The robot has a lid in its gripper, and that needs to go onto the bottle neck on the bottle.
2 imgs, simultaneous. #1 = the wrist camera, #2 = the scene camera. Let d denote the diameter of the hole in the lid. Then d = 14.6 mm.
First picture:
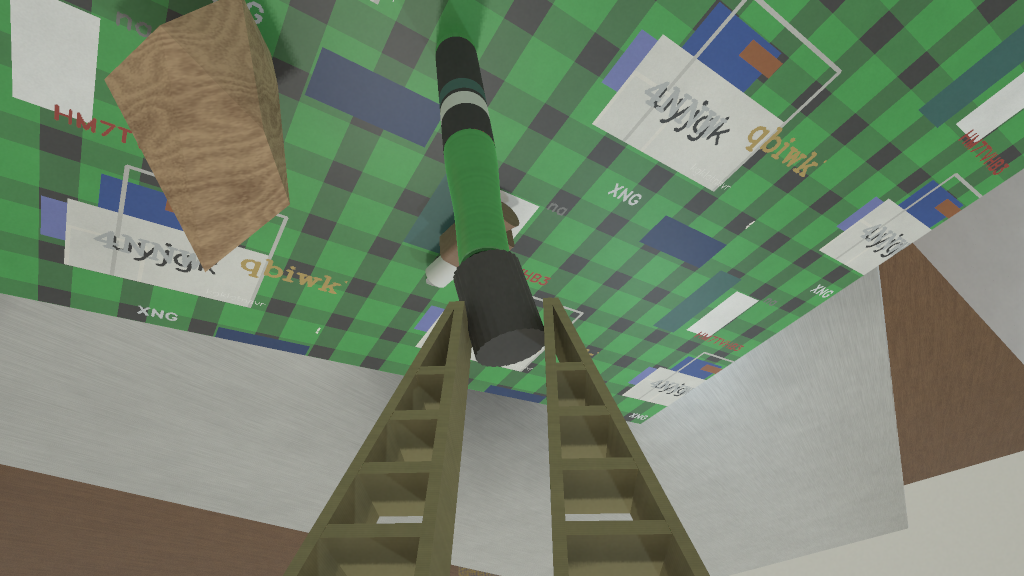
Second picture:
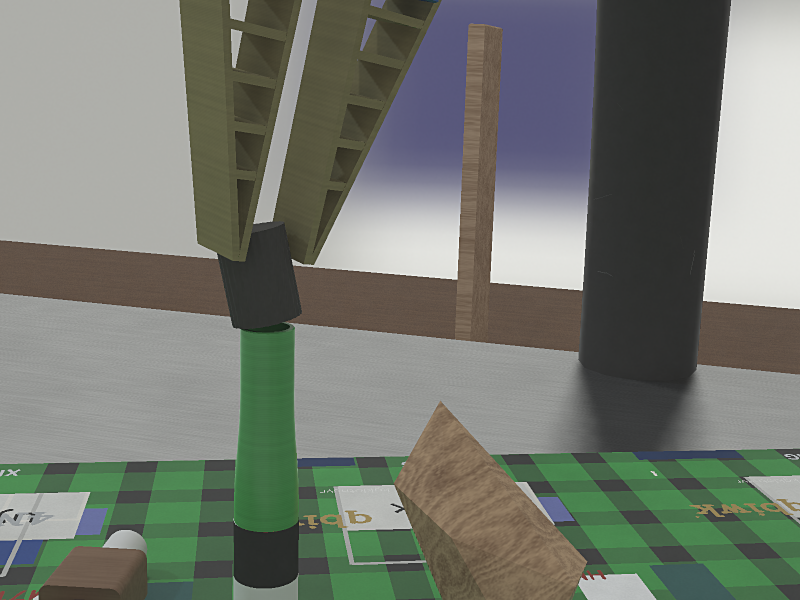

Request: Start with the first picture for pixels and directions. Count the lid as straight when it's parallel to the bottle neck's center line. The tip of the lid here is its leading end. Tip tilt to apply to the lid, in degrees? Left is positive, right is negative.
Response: -8°

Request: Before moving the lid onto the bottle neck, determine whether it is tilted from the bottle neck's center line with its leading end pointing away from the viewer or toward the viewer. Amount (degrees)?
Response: toward, 8°

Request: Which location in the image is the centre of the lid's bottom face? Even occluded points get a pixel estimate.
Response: [486, 271]

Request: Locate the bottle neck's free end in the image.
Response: [485, 265]

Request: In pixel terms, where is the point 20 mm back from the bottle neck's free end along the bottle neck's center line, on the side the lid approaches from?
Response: [493, 325]

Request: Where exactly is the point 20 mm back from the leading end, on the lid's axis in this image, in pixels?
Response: [507, 335]

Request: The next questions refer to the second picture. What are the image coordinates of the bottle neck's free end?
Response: [267, 326]

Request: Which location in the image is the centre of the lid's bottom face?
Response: [267, 319]

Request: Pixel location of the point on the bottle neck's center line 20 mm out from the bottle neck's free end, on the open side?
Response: [268, 249]

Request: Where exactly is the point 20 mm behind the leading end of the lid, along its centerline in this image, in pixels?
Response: [251, 242]

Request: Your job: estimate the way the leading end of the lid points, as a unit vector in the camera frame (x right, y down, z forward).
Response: [0.17, 0.96, 0.20]

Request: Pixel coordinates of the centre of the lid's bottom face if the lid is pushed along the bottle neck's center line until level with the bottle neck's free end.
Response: [267, 326]

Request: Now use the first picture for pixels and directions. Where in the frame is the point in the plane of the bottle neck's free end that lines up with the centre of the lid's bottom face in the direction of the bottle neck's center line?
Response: [485, 265]
